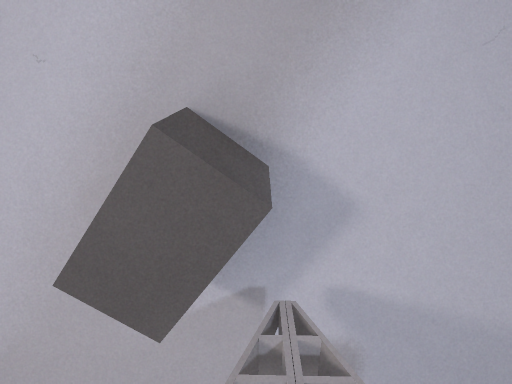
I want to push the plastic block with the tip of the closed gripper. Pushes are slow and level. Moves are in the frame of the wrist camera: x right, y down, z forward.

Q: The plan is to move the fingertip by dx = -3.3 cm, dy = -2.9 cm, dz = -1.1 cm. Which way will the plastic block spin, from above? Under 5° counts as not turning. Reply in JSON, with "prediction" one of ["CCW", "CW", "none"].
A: {"prediction": "none"}

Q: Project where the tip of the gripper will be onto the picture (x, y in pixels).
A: [188, 238]

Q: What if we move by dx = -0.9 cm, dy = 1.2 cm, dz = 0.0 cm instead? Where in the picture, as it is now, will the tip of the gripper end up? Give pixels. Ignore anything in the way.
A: [259, 344]
